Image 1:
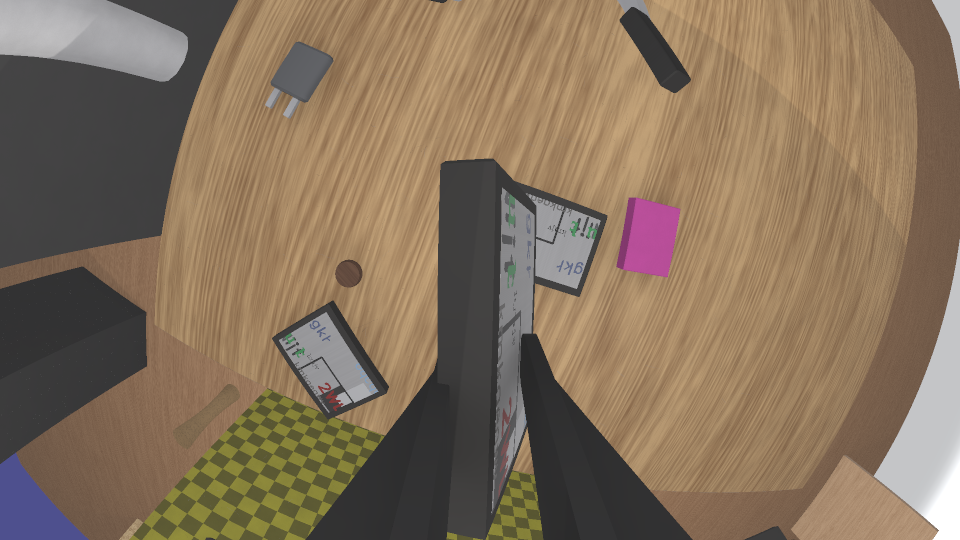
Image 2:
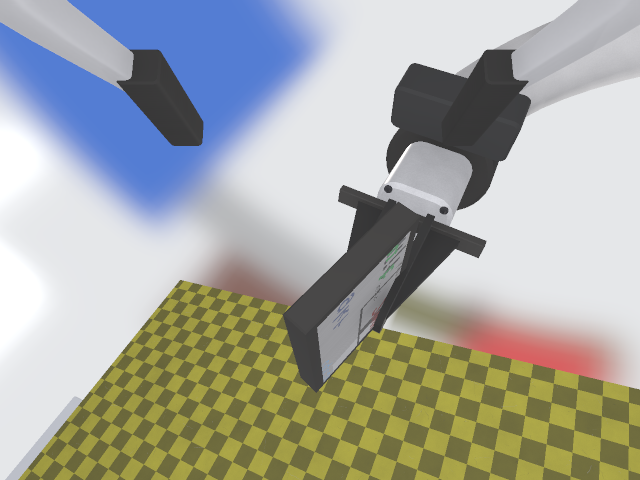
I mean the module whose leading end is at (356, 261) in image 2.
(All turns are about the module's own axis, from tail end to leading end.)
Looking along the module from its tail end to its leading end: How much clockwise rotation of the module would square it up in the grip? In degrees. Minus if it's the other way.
15.5
